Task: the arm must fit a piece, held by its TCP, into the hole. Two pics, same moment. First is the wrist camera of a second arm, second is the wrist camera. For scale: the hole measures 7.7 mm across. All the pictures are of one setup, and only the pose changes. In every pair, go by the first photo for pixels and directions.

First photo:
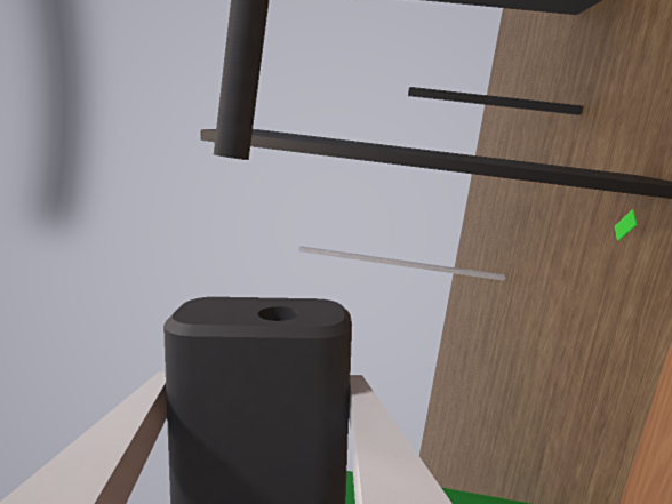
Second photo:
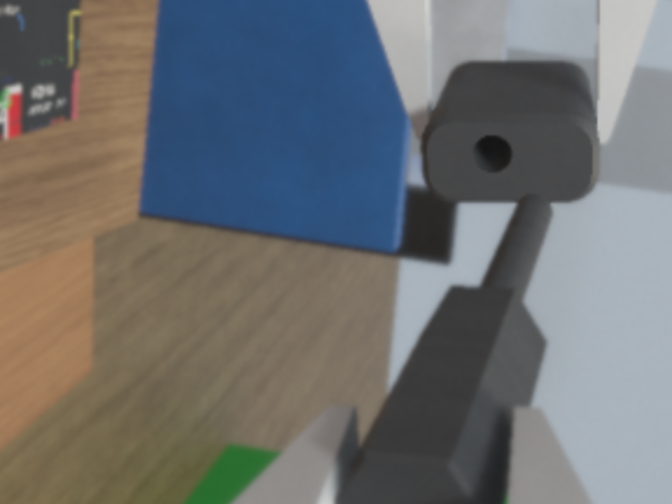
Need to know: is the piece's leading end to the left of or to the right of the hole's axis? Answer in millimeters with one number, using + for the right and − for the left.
-8.4

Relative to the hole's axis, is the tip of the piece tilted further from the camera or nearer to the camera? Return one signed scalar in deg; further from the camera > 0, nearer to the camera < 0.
1

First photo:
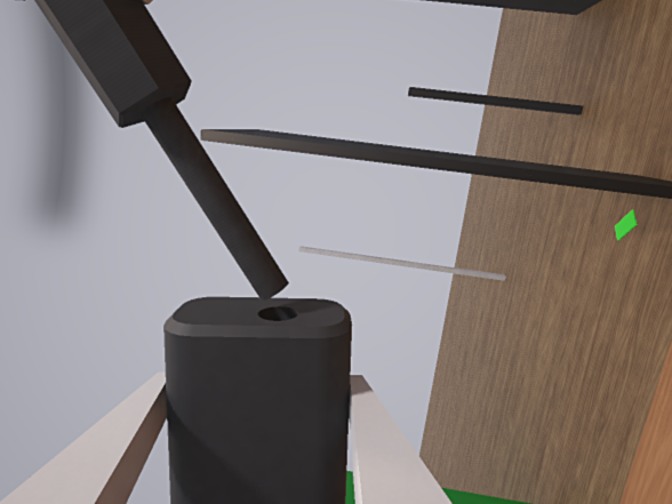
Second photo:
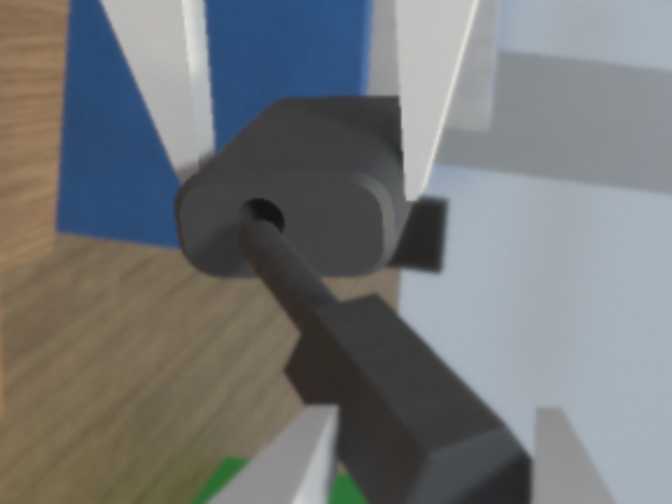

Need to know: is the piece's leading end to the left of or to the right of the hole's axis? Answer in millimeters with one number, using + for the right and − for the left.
-0.6

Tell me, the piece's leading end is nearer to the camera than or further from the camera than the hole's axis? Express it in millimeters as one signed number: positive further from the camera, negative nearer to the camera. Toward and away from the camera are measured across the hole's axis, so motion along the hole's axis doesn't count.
1.5

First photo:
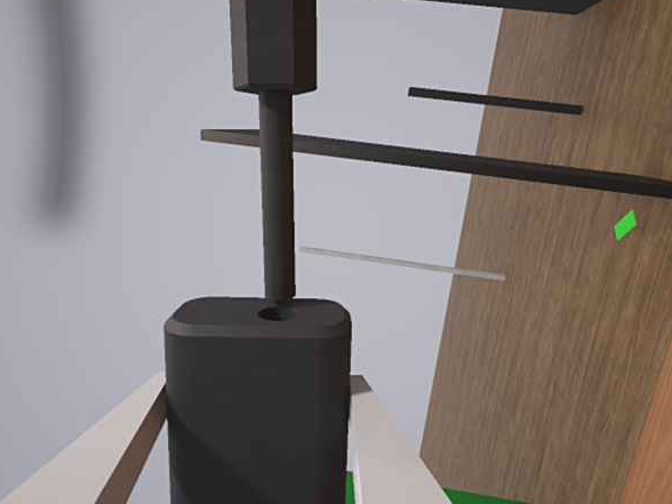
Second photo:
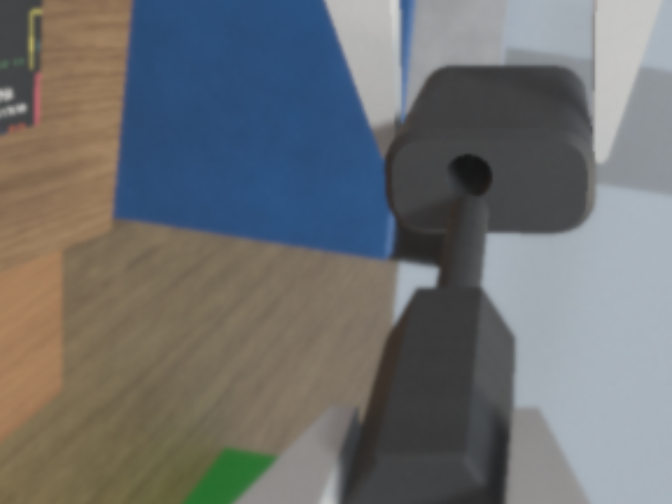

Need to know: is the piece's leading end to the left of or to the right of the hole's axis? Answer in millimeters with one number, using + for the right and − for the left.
0.4

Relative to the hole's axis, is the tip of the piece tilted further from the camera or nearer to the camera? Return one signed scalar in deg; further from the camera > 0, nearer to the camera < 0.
0

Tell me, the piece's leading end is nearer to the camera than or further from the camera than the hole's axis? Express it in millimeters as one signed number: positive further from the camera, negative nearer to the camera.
5.6

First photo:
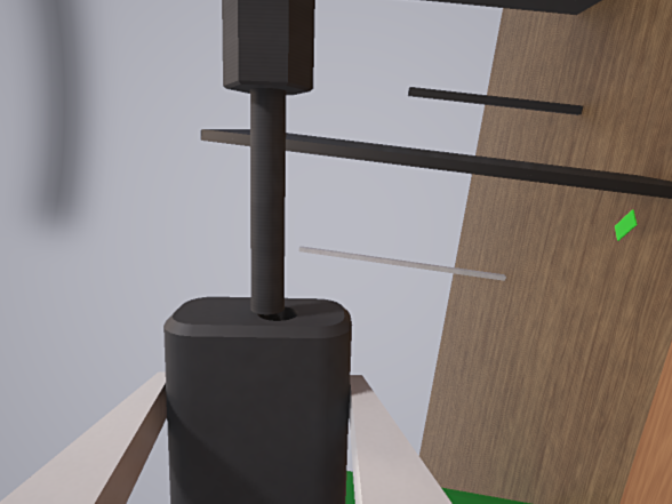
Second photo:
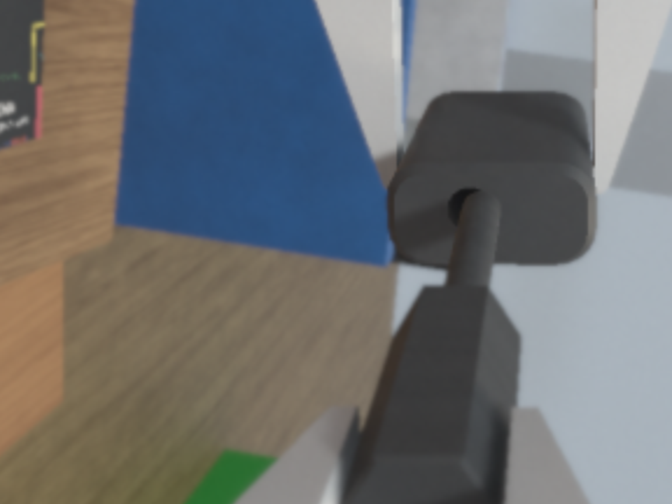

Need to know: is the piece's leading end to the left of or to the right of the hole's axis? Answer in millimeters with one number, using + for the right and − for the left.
-2.0

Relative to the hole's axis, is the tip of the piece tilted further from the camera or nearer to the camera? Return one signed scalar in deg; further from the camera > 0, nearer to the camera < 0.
0

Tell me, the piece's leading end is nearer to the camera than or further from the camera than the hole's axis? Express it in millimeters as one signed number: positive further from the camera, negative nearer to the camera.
-0.3

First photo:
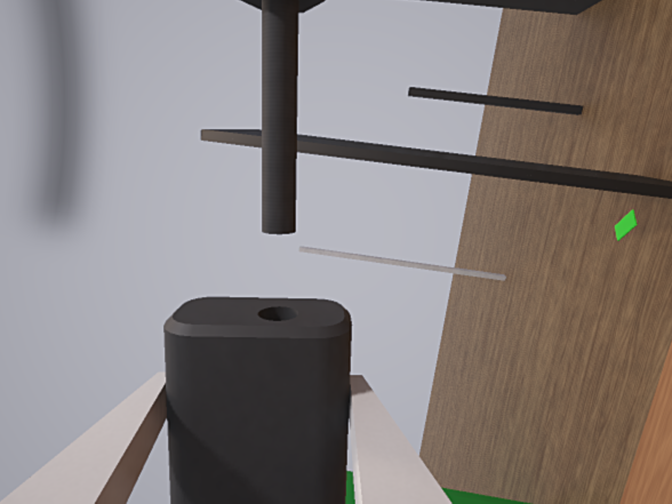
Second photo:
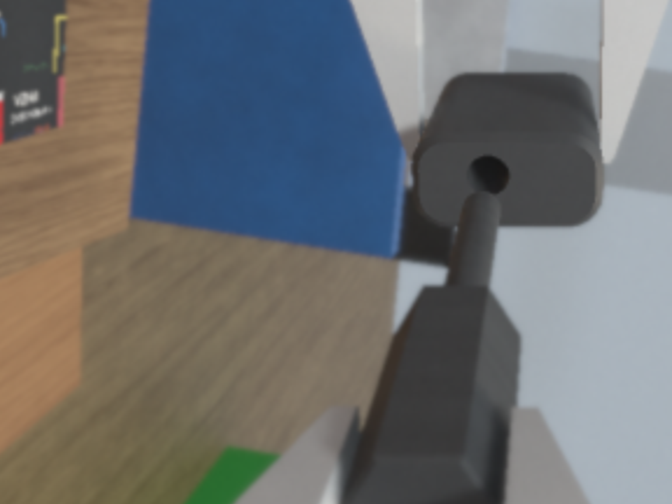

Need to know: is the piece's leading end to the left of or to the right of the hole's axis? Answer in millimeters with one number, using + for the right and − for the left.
0.0

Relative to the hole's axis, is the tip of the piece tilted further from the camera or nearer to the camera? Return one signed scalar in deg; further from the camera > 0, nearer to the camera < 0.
0

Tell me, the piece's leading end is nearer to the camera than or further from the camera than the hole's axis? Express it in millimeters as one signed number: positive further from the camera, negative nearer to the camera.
0.0
